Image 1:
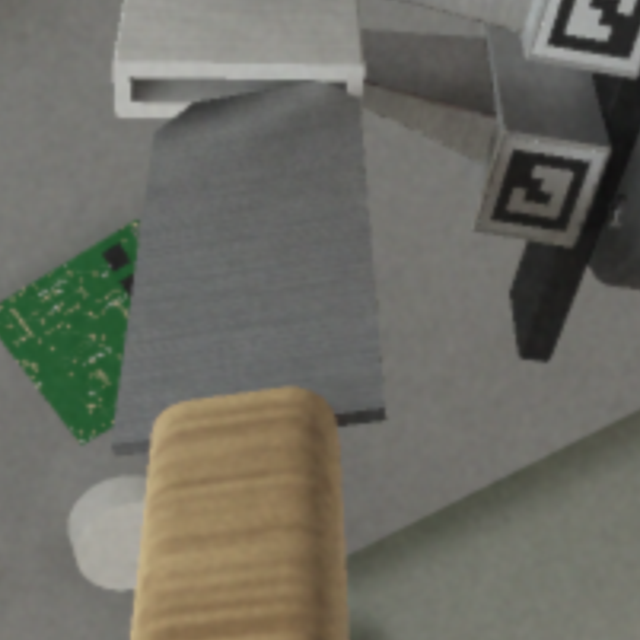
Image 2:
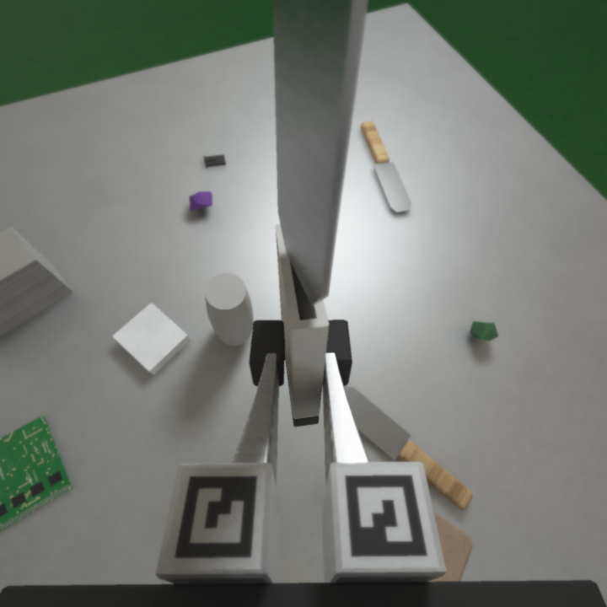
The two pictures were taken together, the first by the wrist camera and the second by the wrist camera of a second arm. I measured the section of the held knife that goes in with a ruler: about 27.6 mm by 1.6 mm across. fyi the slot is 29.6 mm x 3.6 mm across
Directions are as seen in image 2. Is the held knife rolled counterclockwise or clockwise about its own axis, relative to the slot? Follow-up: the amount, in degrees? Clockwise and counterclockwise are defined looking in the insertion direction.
counterclockwise, 11°
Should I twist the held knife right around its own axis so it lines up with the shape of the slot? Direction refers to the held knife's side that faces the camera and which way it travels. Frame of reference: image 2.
no
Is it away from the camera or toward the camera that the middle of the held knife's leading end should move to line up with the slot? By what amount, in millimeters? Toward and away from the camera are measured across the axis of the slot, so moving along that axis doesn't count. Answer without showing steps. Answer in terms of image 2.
away, 2.6 mm
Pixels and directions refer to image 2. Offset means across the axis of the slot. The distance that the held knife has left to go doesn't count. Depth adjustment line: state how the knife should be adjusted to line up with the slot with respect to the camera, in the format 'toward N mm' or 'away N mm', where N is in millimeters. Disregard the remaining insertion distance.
away 2.6 mm
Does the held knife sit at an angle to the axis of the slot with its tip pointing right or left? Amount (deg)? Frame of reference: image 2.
left, 1°
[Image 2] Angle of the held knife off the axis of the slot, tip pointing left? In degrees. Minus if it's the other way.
+1
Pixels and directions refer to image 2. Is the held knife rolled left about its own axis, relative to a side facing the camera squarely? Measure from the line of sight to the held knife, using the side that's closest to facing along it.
no
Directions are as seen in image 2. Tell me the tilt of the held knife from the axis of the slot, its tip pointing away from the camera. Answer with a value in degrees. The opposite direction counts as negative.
0
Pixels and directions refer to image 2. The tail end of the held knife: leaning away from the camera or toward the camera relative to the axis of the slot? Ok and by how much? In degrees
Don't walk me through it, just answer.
0°
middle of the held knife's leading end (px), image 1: (256, 94)
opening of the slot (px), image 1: (238, 91)
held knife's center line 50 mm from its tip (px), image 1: (251, 297)
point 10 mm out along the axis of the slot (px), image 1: (236, 128)
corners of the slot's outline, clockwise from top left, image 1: (129, 77), (347, 80), (345, 106), (130, 102)
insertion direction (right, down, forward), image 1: [0.03, -0.74, 0.67]
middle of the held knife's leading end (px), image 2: (299, 276)
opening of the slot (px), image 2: (298, 268)
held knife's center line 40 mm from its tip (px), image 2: (306, 80)
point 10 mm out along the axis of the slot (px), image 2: (298, 235)
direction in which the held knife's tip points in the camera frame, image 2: [-0.03, 0.64, 0.76]
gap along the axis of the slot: 0.2 mm
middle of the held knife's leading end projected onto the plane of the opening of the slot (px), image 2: (299, 276)
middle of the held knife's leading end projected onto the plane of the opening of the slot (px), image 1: (256, 93)
